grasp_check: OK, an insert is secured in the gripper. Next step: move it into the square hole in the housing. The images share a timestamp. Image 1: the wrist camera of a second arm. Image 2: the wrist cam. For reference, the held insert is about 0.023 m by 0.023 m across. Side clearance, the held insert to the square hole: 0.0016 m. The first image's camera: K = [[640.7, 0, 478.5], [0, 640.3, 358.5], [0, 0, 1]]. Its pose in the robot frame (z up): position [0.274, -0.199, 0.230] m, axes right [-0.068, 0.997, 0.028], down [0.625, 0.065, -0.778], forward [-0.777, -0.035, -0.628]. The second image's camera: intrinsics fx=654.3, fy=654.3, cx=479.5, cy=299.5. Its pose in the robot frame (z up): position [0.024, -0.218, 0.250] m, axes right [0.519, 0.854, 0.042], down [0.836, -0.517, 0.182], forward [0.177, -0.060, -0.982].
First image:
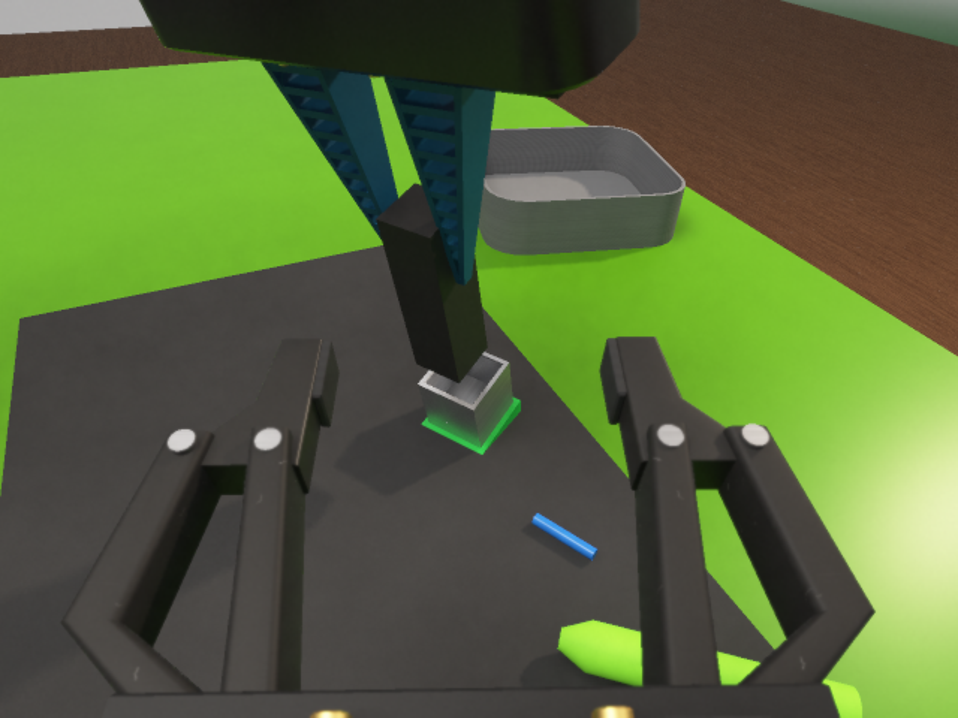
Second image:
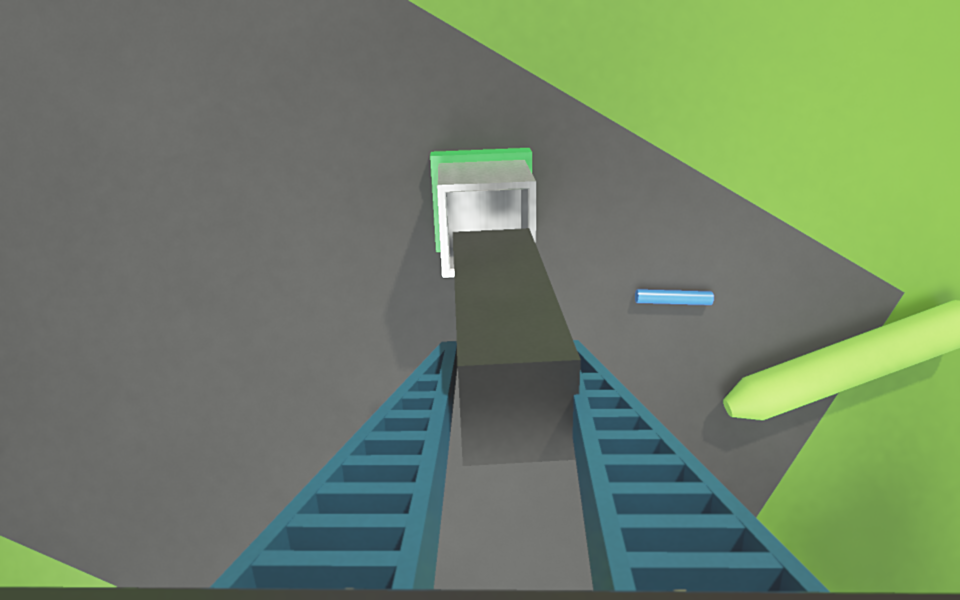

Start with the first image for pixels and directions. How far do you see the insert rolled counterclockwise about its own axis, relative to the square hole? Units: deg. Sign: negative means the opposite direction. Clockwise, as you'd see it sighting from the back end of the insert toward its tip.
0
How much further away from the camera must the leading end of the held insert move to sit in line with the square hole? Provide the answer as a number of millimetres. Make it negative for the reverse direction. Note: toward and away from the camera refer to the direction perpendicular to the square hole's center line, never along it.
+4
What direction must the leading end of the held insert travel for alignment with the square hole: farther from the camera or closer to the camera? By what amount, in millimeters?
Farther, 4 mm
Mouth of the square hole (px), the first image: (463, 373)
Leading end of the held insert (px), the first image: (452, 355)
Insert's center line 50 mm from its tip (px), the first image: (434, 272)
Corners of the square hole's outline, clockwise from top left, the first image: (456, 344), (501, 364), (471, 404), (425, 382)
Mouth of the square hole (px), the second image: (488, 230)
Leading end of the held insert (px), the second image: (492, 265)
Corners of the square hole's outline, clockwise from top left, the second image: (446, 192), (528, 189), (528, 265), (450, 269)
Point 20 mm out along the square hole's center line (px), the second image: (492, 251)
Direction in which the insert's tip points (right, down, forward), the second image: [-0.05, -0.41, 0.91]
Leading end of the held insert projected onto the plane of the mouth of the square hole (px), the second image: (488, 245)
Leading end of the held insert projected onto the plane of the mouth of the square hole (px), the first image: (457, 381)
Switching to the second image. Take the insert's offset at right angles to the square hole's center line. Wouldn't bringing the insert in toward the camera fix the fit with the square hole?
Yes
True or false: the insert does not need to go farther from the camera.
True
